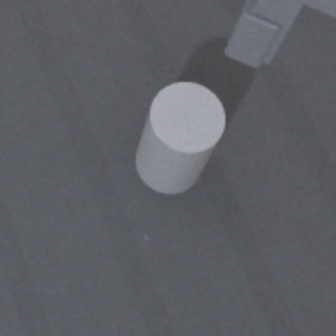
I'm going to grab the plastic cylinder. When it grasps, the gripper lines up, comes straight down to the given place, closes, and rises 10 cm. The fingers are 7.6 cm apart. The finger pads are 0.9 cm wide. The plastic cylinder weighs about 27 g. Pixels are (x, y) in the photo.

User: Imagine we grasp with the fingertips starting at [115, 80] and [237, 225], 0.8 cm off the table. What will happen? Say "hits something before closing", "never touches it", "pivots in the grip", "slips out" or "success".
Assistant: success
